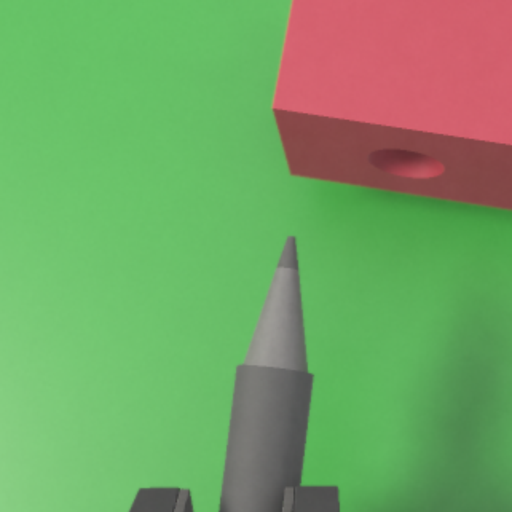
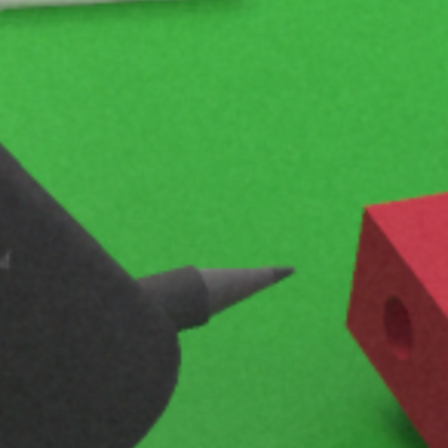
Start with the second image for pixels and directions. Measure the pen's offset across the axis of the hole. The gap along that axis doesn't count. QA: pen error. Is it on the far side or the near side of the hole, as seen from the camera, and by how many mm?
Far side, 6 mm

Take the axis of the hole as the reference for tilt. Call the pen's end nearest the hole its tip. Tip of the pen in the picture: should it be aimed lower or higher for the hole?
lower

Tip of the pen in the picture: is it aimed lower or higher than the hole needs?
higher

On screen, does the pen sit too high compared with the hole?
Yes
